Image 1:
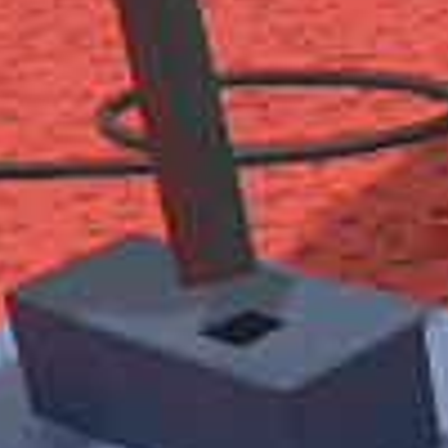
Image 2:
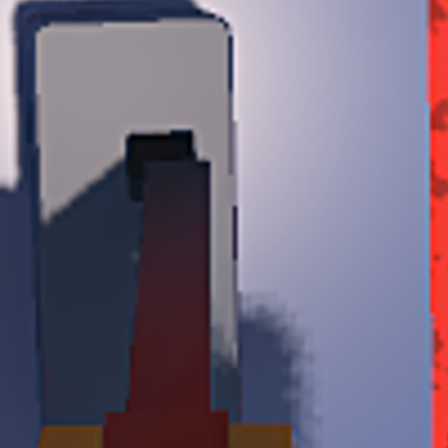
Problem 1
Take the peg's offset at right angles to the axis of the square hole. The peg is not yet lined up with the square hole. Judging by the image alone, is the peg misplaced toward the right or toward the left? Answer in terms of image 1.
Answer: Toward the left
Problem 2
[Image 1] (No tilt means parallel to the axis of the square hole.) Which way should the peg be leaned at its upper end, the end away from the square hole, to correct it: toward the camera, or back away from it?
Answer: Toward the camera
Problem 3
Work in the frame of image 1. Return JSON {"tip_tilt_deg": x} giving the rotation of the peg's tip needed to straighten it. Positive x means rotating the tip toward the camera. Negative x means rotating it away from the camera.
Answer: {"tip_tilt_deg": -18}
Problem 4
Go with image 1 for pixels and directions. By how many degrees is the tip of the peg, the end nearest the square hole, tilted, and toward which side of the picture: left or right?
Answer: 2° to the right
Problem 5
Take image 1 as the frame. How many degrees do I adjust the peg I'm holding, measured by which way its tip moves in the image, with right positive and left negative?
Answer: -2°
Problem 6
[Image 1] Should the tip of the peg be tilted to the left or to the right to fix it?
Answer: The tip should be tilted to the left.
